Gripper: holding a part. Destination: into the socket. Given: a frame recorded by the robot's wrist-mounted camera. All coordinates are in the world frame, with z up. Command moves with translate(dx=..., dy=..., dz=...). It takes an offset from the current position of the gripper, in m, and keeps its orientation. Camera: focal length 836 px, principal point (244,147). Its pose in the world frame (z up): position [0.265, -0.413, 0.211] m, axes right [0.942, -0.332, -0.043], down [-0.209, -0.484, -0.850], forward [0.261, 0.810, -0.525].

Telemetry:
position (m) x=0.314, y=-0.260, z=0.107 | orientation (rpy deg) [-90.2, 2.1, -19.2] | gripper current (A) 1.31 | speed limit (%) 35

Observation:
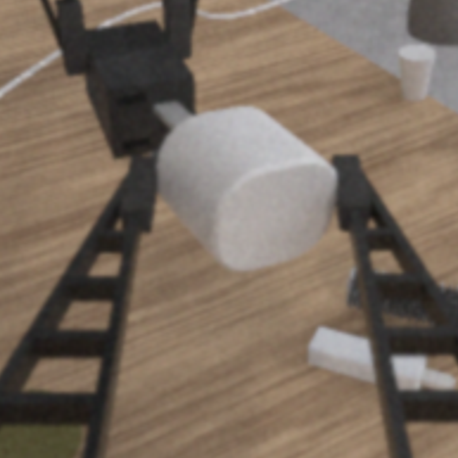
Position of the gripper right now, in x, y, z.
x=0.314, y=-0.260, z=0.107
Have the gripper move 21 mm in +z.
translate(dx=0.000, dy=0.000, dz=0.021)
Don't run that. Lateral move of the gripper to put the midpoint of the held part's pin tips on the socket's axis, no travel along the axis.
translate(dx=-0.006, dy=0.000, dz=0.001)
